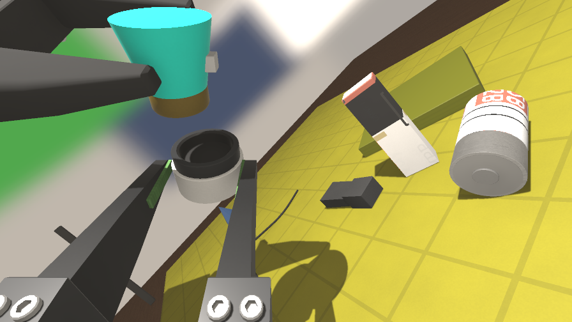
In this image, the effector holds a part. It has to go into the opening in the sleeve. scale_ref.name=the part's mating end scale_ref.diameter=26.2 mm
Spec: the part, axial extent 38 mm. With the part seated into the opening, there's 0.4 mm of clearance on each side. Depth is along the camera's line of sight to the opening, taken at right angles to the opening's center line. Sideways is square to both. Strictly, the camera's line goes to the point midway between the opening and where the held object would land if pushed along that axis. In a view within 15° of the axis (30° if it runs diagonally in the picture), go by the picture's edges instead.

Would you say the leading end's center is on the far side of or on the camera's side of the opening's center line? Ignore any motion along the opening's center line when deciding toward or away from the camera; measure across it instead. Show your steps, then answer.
Leading end at (182, 104), opening at (205, 145)
Gap along the axis ≈ 21.9 mm
Pushed straight in, it lands at (191, 142)
Its miss has a component of 5.7 px away from the camera
Scale that way ≈ 1.05 px/mm
Offset = 5.7 / 1.05 = 5.4 mm
Answer: Far side
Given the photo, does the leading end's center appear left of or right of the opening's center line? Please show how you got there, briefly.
Leading end at (182, 104), opening at (205, 145)
Gap along the axis ≈ 21.9 mm
Pushed straight in, it lands at (191, 142)
Its miss has a component of 12.9 px left
Scale that way ≈ 1.99 px/mm
Offset = 12.9 / 1.99 = 6.5 mm
Answer: Left
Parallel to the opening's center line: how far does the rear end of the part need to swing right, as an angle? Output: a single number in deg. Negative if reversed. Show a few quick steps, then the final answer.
Leading end at (182, 104)
30 mm back along its center line: (167, 37)
If it were straight, that would be at (165, 37)
The difference has a component of 1.7 px right
At about 2.62 px/mm, that's 1.7 / 2.62 = 0.6 mm
Its rear end leans asin(0.6 / 30) = 1° that way, so its leading end points left
Answer: -1
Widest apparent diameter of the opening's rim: 54 px
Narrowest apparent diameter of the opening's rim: 29 px
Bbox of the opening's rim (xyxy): [178, 131, 231, 161]
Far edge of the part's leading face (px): (179, 93)
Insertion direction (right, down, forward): [0.00, 0.79, 0.61]
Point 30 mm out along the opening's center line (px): (193, 90)
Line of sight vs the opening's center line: 56°
